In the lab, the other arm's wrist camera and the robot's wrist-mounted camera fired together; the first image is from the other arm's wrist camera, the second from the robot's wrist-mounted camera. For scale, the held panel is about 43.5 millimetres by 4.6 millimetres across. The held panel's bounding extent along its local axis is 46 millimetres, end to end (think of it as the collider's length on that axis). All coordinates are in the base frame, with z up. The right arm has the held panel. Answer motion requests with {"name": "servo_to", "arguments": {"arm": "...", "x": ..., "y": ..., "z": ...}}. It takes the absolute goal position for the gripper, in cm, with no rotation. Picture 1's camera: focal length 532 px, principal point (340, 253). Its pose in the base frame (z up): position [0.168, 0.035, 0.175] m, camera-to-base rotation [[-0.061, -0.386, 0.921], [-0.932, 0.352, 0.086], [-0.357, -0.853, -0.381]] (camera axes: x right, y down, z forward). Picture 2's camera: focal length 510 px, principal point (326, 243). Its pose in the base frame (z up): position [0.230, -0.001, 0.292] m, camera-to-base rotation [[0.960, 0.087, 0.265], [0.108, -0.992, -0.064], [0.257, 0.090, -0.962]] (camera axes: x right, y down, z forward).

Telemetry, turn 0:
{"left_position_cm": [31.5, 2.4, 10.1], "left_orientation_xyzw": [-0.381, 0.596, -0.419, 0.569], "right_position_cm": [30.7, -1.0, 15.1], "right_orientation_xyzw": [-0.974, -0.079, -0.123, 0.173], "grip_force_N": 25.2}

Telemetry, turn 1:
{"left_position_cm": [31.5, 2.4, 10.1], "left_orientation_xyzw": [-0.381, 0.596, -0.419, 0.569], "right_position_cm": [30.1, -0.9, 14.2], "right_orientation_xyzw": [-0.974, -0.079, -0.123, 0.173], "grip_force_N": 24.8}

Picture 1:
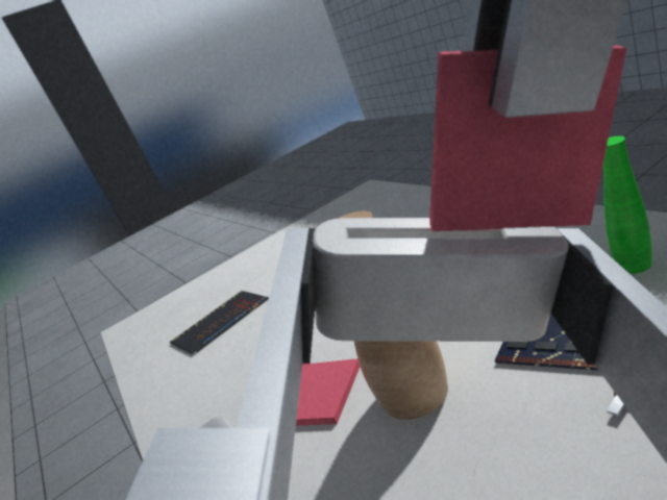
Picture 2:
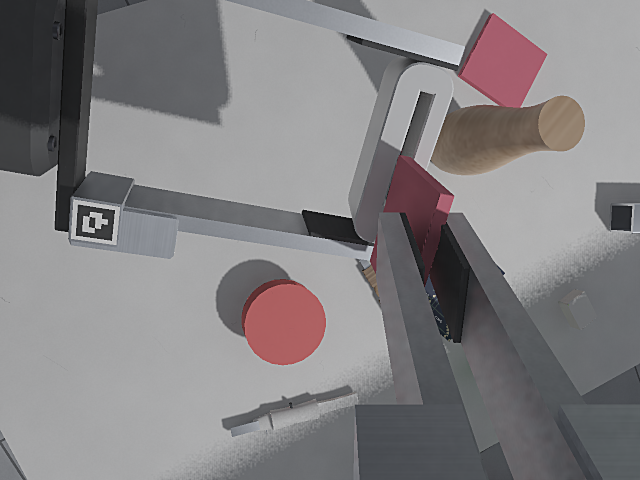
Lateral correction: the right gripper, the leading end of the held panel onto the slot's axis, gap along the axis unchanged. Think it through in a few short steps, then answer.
Now at [30.1, -0.9, 14.2]
Move by [0.2, 2.1, 0.8]
x: 30.1 + 0.2 = 30.3
y: -0.9 + 2.1 = 1.2
z: 14.2 + 0.8 = 15.0
=> {"name": "servo_to", "arguments": {"arm": "right", "x": 30.3, "y": 1.2, "z": 15.0}}
